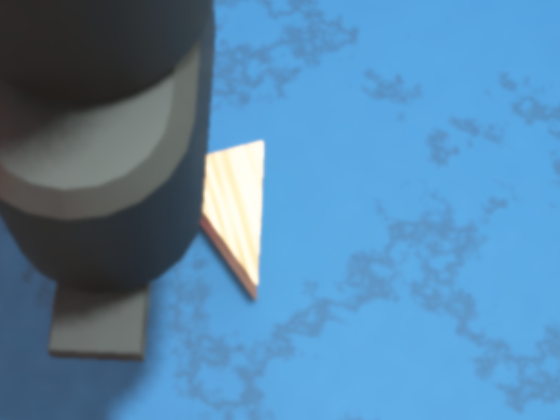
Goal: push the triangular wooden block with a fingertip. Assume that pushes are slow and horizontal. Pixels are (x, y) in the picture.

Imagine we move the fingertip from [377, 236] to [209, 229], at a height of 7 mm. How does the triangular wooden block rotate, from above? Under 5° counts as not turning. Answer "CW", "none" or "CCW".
CW
